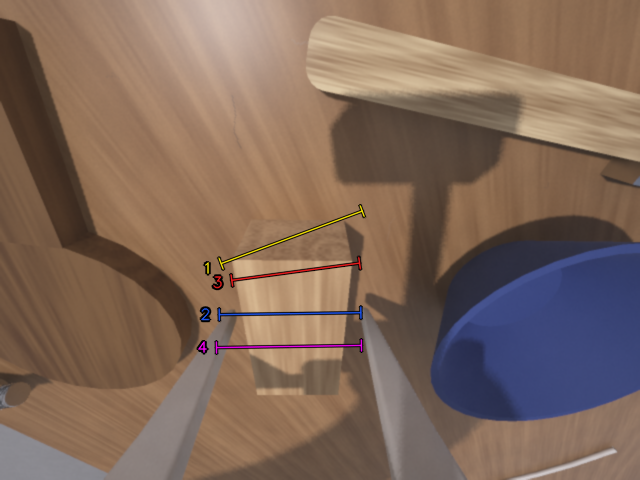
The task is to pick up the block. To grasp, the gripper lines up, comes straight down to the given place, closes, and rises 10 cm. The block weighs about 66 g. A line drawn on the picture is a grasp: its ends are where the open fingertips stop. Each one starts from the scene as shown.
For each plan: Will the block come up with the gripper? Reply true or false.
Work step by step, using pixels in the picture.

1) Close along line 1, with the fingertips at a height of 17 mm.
Open fingertips: (221, 263) and (362, 211)
Way in: clear.
The fingers overlap it by 14 mm from their tips.
They meet a corner or a slope.
That's too steep for friction to hold.
Answer: false

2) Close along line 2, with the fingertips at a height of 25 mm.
Open fingertips: (219, 314) and (360, 312)
Way in: clear.
The fingers overlap it by 6 mm from their tips.
Width at the pads: 41 mm
Once gripped, the pads press on it head-on.
Weight: about 66 g
Center of mass: (297, 313), 10 mm horizontally from the middle of where it's gripped
The pads can hold that.
Answer: true

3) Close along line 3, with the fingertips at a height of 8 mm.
Open fingertips: (231, 280) and (359, 263)
Way in: clear.
The fingers overlap it by 23 mm from their tips.
Width at the pads: 42 mm
Once gripped, the pads press on it about 10° from head-on.
Weight: about 66 g
Center of mass: (297, 313), 19 mm horizontally from the middle of where it's gripped
The pads can hold that.
Answer: true
